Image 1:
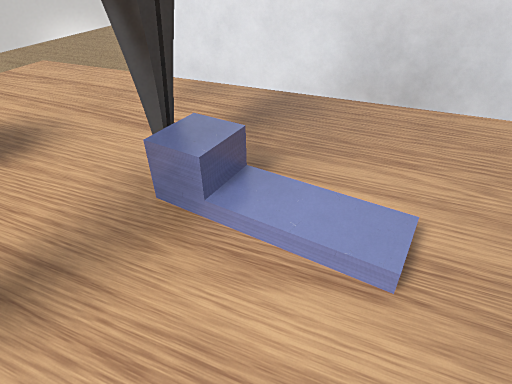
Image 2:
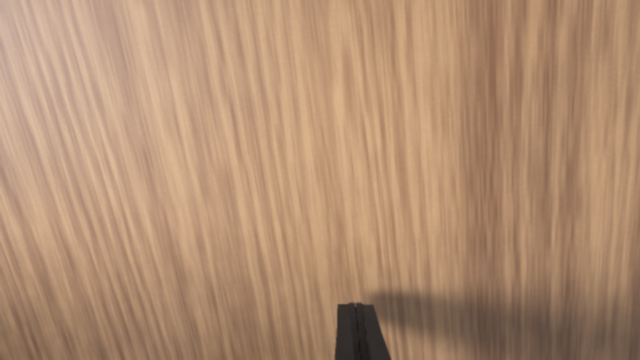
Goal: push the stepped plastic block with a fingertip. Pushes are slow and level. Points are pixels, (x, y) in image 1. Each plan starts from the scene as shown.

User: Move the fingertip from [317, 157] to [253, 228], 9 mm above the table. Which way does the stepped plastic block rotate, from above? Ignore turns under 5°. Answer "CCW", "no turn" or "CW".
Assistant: CW

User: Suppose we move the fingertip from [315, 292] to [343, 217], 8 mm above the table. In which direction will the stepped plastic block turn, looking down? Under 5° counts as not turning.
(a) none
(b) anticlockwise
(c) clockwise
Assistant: b

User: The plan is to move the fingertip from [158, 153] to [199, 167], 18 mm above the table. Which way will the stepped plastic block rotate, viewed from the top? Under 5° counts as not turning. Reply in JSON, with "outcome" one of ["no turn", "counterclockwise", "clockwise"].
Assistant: {"outcome": "no turn"}
